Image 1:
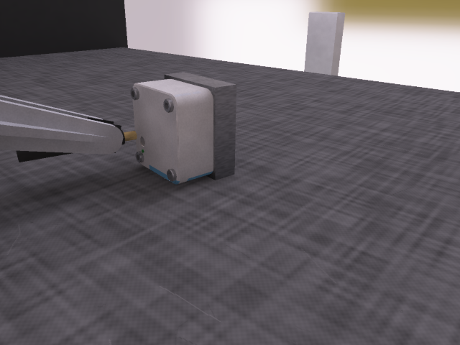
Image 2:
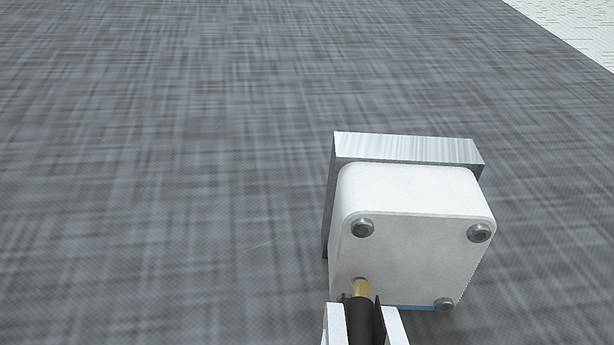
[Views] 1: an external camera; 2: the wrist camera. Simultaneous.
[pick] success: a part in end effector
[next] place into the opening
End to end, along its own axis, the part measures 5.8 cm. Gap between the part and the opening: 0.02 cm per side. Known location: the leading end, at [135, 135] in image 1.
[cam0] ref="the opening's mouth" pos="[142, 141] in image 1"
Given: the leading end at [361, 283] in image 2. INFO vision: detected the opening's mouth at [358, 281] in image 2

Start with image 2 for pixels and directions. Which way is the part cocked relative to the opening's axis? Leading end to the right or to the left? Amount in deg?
8 deg right
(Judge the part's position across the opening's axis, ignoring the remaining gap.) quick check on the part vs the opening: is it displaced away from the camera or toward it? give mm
toward the camera, 4 mm
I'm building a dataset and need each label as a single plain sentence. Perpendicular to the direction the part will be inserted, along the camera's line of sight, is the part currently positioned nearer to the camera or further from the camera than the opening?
It is positioned nearer to the camera.
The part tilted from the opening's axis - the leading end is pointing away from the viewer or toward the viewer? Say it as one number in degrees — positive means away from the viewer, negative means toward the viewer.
1
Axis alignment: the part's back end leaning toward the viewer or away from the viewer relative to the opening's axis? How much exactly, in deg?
1 deg toward
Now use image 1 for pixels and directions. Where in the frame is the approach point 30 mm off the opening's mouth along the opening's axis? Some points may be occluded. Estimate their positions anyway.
[89, 153]
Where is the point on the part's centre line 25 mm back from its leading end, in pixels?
[88, 142]
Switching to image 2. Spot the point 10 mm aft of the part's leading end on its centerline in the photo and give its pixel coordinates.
[359, 312]
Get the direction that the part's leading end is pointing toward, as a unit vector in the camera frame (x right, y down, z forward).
[0.14, -0.63, 0.76]
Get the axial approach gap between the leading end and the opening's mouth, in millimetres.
4
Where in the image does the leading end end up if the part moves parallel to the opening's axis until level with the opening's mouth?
[360, 273]
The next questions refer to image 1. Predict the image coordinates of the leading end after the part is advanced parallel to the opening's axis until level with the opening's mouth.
[141, 133]
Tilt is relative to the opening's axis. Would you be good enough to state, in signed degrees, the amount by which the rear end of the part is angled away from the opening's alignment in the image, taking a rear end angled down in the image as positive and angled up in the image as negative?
-2°
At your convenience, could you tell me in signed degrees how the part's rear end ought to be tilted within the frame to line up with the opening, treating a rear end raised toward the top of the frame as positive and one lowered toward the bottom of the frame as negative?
-2°
